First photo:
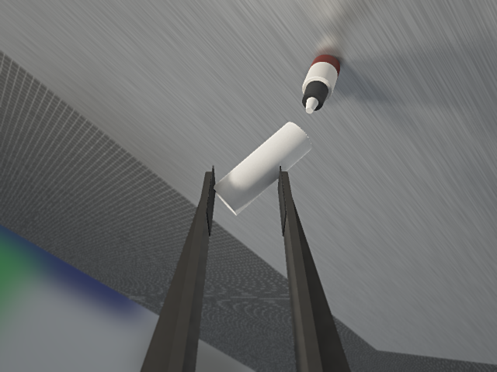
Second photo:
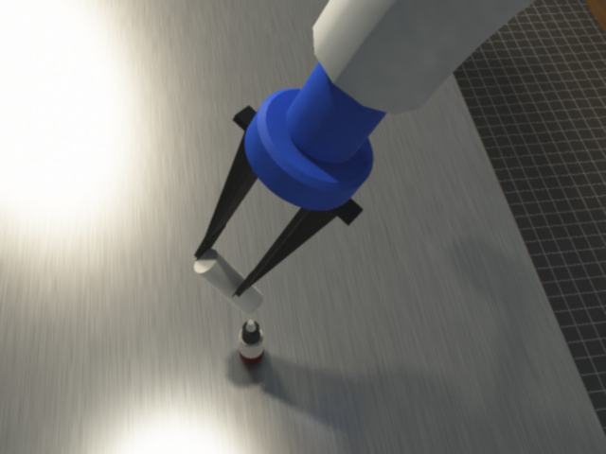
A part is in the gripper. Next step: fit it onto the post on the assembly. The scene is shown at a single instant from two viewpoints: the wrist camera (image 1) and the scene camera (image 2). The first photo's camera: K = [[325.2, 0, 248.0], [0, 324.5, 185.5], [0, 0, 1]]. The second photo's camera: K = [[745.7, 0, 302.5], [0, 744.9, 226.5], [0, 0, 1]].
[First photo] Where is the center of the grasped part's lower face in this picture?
(299, 136)
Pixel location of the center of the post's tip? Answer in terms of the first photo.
(309, 110)
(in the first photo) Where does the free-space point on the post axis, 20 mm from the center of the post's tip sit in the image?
(300, 133)
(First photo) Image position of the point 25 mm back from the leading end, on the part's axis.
(264, 166)
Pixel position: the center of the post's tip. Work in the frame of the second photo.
(250, 322)
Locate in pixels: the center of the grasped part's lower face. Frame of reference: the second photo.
(252, 302)
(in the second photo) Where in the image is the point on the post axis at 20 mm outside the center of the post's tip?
(250, 307)
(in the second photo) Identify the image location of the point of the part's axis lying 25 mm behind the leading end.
(231, 283)
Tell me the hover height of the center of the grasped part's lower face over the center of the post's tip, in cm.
2.4
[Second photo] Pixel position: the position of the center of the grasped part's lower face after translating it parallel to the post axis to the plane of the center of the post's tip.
(252, 320)
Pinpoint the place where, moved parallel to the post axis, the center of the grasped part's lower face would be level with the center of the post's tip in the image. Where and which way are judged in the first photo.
(309, 108)
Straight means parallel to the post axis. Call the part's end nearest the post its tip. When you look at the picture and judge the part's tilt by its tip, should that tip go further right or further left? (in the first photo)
The tip should go further left.
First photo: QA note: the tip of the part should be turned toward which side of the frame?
Left
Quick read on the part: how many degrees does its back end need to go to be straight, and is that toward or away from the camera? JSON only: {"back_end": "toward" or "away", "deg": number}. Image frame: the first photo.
{"back_end": "toward", "deg": 23}
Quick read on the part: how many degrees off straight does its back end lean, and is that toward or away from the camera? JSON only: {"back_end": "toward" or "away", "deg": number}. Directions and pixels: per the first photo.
{"back_end": "away", "deg": 23}
